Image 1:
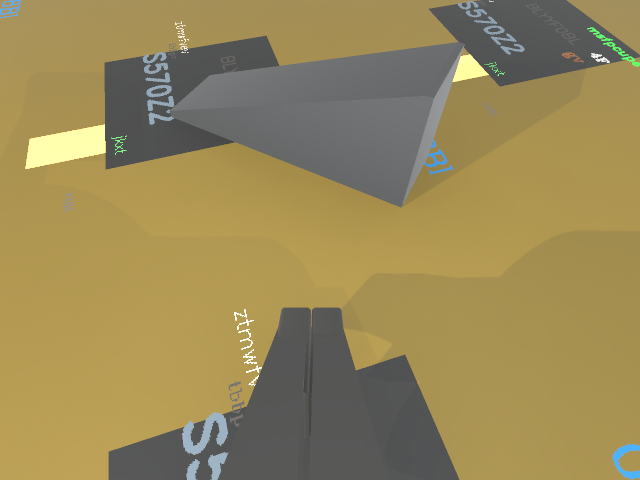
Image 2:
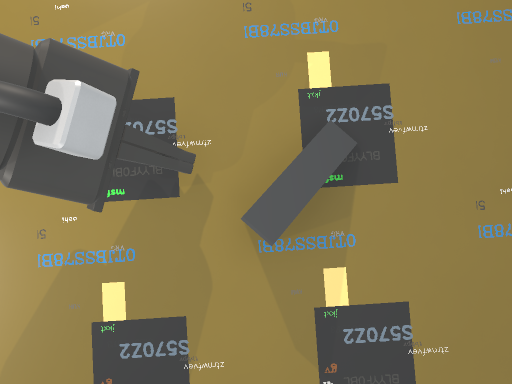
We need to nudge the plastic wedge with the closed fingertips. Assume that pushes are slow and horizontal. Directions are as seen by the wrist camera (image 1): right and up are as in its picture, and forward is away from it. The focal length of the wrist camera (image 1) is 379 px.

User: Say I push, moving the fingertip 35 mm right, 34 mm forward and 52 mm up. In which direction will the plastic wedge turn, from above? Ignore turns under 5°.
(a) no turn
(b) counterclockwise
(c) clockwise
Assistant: b

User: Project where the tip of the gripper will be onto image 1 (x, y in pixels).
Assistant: (417, 148)

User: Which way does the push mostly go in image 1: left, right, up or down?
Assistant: up

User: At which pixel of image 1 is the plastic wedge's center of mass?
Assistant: (328, 116)

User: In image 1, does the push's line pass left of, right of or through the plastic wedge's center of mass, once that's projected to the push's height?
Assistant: Right of it
